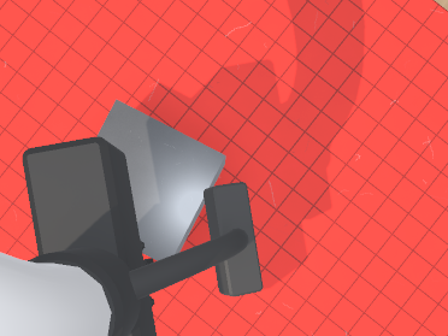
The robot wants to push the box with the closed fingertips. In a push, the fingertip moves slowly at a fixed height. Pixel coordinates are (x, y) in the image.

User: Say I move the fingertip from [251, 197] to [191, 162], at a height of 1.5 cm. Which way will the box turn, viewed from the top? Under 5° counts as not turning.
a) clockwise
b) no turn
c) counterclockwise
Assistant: c
